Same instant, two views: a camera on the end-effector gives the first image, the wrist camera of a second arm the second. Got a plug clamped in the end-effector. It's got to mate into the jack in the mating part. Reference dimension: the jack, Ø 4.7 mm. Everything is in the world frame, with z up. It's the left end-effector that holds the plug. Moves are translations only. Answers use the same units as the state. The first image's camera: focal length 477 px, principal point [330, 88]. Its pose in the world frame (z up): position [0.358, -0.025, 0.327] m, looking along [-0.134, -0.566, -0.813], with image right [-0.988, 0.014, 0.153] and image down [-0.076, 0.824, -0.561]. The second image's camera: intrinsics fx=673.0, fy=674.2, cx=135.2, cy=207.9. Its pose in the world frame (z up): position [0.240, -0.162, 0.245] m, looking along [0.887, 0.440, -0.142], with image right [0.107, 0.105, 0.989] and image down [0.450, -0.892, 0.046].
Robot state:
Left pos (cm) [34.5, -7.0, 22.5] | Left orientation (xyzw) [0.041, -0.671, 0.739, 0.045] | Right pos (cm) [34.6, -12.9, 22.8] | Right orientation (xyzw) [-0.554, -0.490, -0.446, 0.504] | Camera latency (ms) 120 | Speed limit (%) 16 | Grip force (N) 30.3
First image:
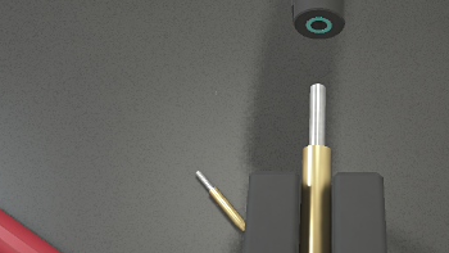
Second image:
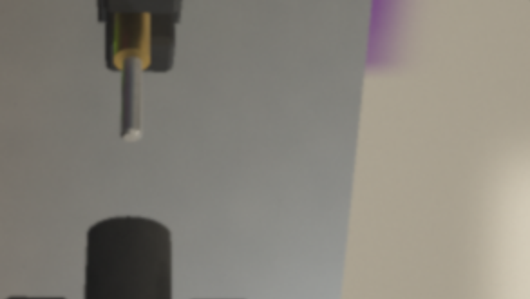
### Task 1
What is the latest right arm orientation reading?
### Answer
[-0.554, -0.490, -0.446, 0.504]
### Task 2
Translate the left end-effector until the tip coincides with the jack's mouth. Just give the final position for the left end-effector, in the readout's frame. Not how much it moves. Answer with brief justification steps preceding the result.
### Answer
Now at [34.5, -7.0, 22.5]
Move by [0.0, -1.9, 0.2]
x: 34.5 + 0.0 = 34.5
y: -7.0 - 1.9 = -8.9
z: 22.5 + 0.2 = 22.7
Final answer: [34.5, -8.9, 22.7]
